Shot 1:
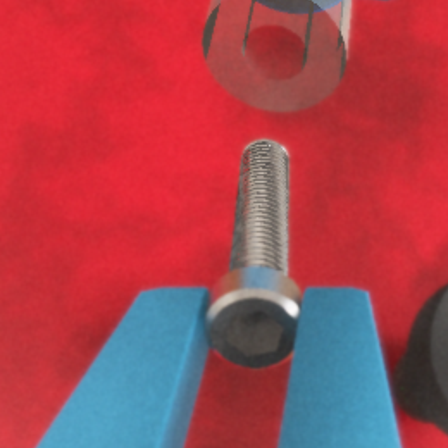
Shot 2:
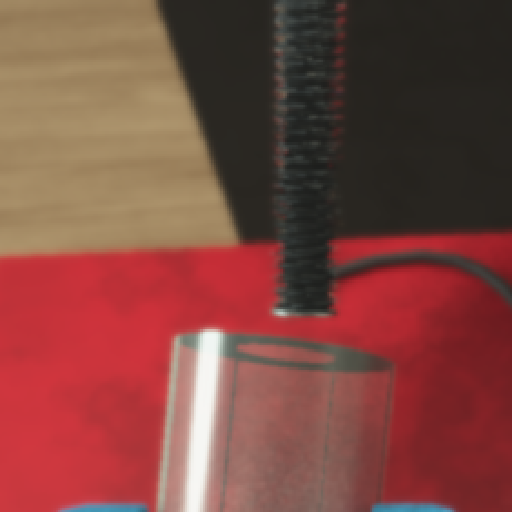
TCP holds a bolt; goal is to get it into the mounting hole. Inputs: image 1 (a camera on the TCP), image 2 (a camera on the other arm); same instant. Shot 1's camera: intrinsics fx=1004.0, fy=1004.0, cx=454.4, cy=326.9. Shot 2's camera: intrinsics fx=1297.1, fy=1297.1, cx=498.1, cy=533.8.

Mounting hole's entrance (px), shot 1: (274, 53)
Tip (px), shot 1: (265, 160)
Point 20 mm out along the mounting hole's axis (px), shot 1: (256, 162)
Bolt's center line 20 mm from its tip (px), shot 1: (260, 242)
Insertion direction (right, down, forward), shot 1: [-0.02, -0.75, 0.66]
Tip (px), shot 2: (304, 315)
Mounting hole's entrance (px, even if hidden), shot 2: (286, 353)
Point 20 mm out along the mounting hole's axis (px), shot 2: (312, 95)
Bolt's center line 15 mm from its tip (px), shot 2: (308, 133)
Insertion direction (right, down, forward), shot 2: [-0.10, 1.00, -0.02]
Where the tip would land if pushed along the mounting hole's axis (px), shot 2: (299, 374)
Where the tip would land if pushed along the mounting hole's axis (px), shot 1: (269, 134)
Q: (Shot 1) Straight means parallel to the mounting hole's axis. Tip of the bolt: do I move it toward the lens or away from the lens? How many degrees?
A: Toward the lens, 15°
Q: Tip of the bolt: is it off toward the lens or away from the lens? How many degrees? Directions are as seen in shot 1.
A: Away from the lens, 15°
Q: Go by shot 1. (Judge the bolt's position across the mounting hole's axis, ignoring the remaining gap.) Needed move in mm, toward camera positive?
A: 12 mm
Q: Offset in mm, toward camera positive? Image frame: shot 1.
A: -12 mm
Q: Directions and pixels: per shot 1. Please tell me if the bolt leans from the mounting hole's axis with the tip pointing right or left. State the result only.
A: Left
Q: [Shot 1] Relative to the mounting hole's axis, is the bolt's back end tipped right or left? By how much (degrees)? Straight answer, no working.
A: Right, 2°
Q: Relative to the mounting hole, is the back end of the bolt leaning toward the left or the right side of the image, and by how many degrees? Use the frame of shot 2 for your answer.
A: Toward the left side, 5 degrees
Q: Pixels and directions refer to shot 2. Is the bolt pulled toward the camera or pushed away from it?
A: pushed
